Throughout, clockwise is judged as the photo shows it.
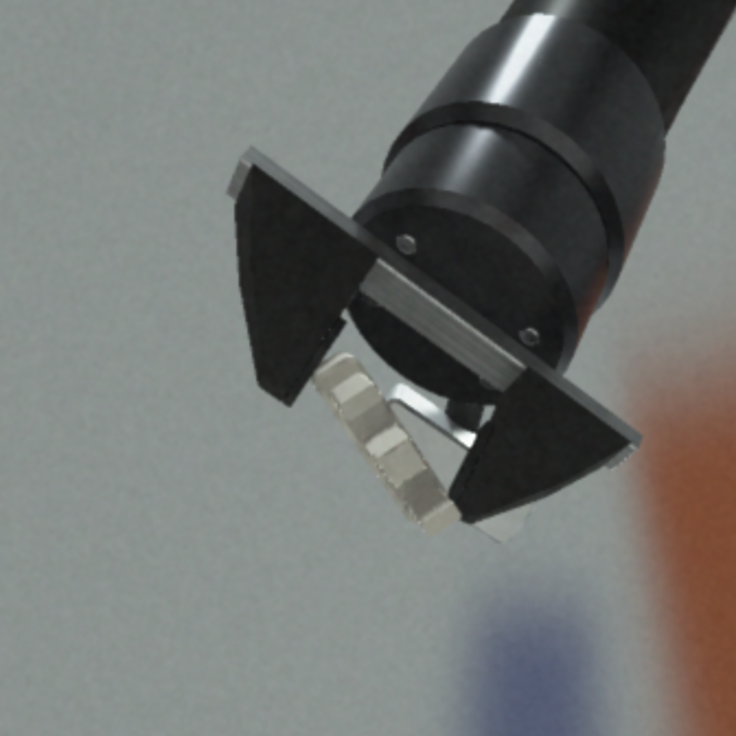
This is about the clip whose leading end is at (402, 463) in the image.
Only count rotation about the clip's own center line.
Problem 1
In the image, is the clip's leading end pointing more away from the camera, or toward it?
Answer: toward

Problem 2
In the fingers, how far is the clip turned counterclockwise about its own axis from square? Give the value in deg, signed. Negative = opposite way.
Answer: -22.4
